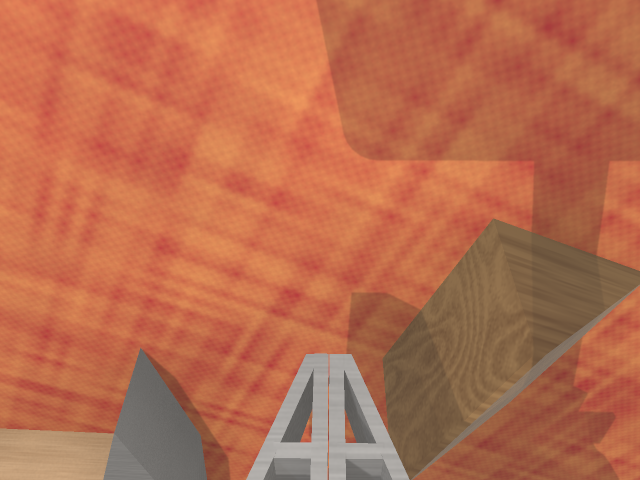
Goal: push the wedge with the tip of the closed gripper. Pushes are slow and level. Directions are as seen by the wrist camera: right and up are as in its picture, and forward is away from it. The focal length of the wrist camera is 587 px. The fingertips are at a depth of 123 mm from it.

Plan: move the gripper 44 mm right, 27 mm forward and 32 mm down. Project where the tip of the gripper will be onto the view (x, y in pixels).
(498, 473)

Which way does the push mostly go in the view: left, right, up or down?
right

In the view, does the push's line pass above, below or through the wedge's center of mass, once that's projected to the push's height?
Below it

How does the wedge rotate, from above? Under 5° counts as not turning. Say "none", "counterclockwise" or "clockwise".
counterclockwise

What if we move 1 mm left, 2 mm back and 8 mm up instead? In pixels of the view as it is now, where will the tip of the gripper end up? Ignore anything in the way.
(323, 334)
